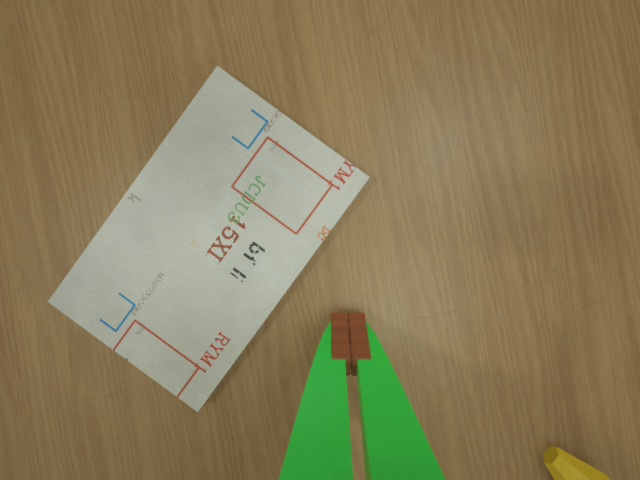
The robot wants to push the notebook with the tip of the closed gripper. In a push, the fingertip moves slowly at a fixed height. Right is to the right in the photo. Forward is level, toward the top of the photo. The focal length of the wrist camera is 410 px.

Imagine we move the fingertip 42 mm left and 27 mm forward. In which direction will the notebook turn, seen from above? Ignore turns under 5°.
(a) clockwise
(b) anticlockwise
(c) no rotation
c
